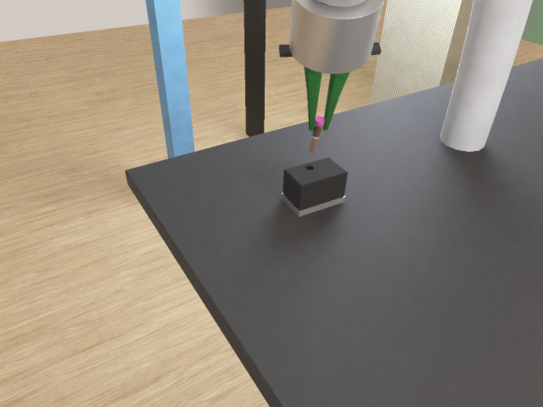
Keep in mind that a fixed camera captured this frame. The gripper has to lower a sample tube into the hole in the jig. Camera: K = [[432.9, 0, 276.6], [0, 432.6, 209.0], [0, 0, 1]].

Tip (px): (312, 150)
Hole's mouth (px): (309, 167)
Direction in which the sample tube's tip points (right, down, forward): [-0.10, 0.54, 0.84]
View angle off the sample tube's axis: 42°
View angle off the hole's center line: 58°
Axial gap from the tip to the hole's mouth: 31 mm
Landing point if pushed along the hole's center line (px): (310, 170)
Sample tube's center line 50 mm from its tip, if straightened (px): (315, 115)
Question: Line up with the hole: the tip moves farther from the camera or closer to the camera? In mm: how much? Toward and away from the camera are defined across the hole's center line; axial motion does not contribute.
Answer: Can't tell exactly from this view: somewhere between 1 mm farther and 13 mm farther. A closer look or another angle would help.
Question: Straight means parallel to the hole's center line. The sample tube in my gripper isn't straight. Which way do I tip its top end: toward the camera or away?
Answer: Away from the camera.
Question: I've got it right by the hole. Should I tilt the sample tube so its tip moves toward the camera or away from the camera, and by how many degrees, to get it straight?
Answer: Tip toward the camera, 19°
